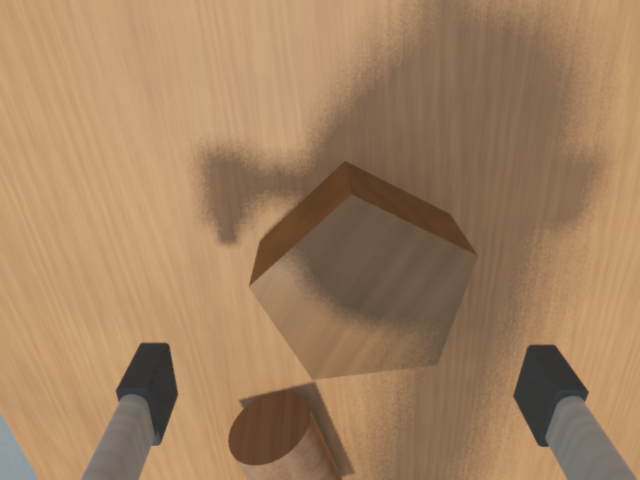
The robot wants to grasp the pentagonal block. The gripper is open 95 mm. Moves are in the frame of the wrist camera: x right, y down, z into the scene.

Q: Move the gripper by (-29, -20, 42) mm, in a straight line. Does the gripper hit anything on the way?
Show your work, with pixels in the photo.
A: Path of the gripper's tip: (348, 370) to (263, 283)
Height above the table: 75 mm to 28 mm
After 47 mm, a finger hits the pentagonal block at (404, 315).
Answer: Yes
